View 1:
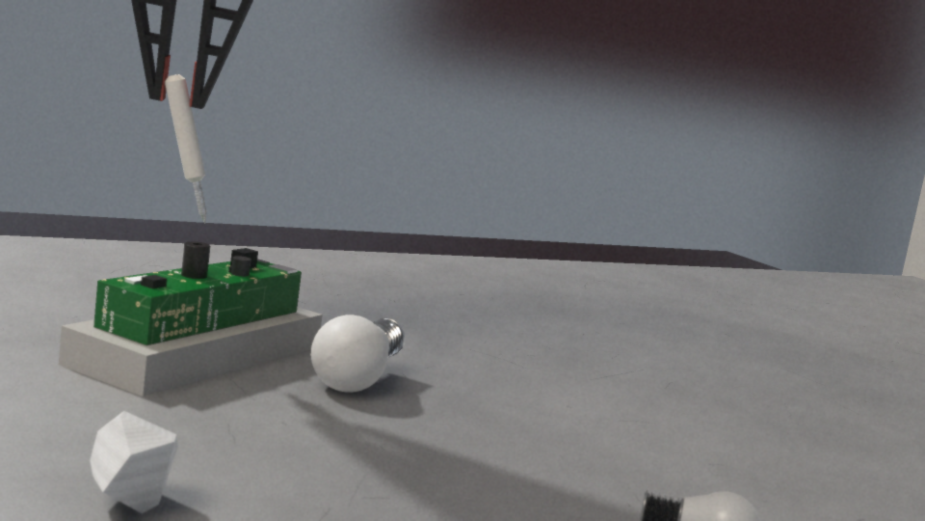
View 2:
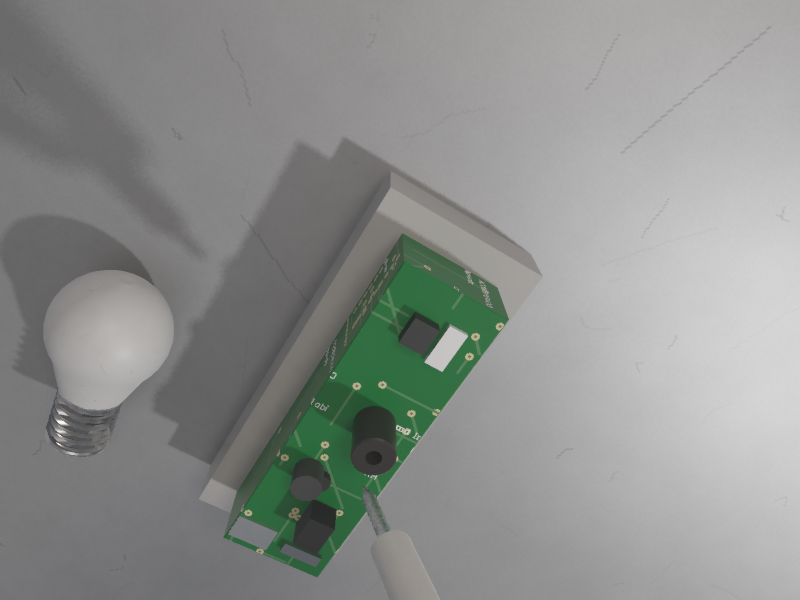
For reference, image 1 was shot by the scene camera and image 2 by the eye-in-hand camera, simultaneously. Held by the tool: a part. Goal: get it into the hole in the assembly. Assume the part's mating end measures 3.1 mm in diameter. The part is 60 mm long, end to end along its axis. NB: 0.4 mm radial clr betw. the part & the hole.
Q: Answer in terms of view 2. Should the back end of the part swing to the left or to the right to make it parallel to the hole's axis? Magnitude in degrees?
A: left, 17°
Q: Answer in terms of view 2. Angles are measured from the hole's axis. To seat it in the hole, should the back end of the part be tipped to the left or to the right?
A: left
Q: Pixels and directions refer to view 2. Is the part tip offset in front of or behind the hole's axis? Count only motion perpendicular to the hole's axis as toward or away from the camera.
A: behind
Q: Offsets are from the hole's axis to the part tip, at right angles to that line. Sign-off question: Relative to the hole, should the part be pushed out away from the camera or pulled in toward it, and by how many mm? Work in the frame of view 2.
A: In toward the camera, 0.9 mm
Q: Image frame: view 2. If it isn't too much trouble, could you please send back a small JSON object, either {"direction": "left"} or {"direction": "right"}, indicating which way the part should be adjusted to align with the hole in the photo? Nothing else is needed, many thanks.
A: {"direction": "right"}
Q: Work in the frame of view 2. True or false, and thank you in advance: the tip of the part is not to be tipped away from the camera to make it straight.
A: True
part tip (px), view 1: (205, 223)
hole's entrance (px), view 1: (197, 244)
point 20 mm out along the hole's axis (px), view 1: (202, 195)
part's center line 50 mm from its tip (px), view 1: (179, 101)
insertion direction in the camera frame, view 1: [-0.15, 0.97, 0.19]
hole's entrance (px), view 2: (373, 458)
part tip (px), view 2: (363, 486)
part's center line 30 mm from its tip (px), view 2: (408, 586)
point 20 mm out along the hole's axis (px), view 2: (372, 519)
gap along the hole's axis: 8.8 mm
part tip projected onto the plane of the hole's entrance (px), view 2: (364, 461)
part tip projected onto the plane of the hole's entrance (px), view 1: (202, 244)
